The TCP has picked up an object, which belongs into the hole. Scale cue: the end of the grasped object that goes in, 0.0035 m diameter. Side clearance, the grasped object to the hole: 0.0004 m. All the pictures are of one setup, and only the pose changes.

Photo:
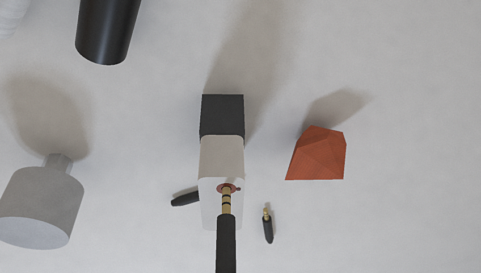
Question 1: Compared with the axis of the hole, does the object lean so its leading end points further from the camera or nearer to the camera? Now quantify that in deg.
3° further

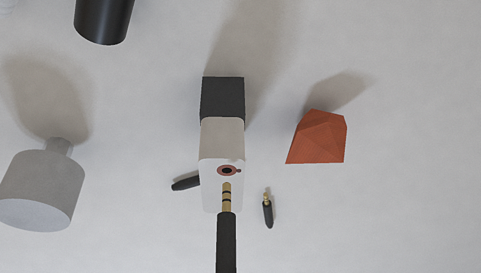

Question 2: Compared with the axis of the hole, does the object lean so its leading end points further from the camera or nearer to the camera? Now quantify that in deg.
0°

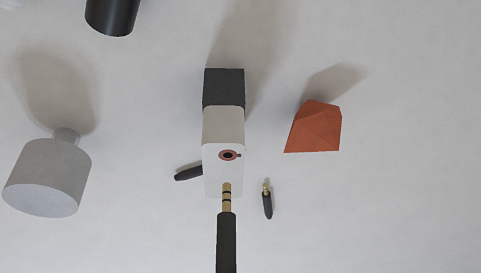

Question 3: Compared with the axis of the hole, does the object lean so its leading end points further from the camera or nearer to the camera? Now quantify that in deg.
0°

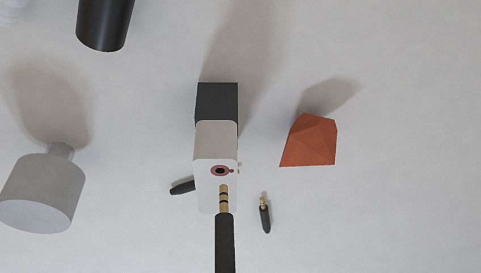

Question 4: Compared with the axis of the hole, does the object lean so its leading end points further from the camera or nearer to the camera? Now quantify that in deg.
0°

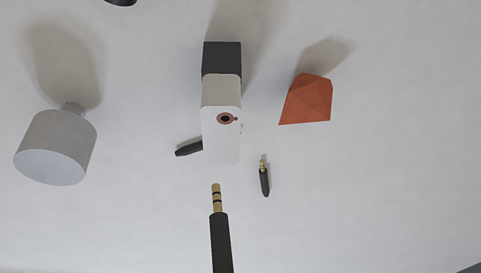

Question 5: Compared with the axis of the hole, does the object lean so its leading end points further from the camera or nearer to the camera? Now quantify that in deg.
1° further

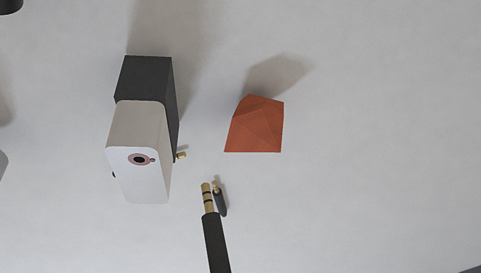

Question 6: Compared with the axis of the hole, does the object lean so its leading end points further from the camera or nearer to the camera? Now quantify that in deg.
3° further

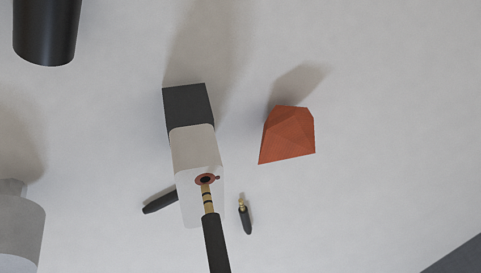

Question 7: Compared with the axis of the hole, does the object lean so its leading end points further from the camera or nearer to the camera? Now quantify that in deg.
2° nearer

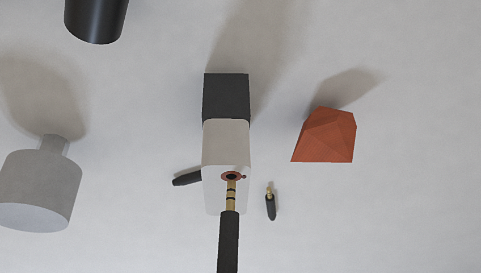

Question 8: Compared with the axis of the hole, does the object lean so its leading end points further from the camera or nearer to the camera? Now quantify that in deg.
0°
